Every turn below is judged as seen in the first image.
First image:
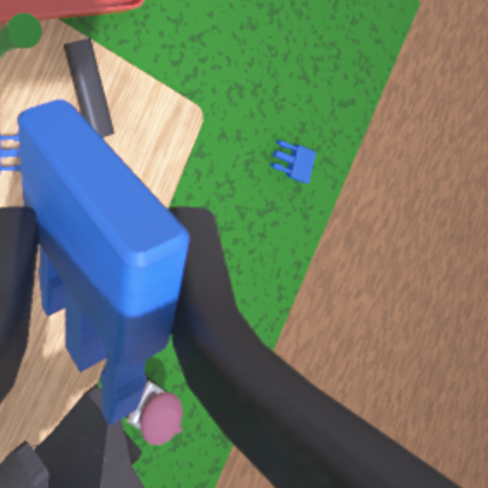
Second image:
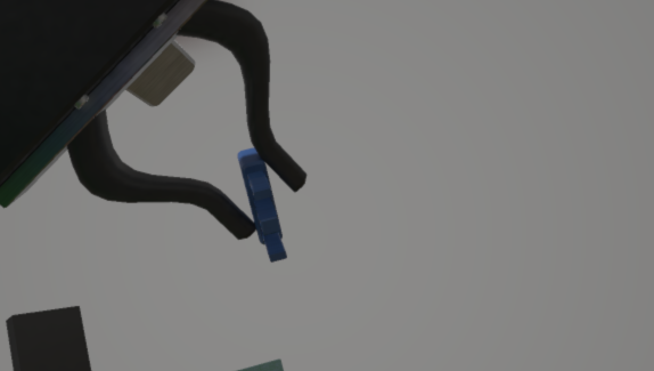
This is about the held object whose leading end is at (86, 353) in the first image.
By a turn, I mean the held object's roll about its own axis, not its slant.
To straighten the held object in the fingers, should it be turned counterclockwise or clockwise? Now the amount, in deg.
Clockwise, 30 degrees

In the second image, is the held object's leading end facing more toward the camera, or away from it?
Toward

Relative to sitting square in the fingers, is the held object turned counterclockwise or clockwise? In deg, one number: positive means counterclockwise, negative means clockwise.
30
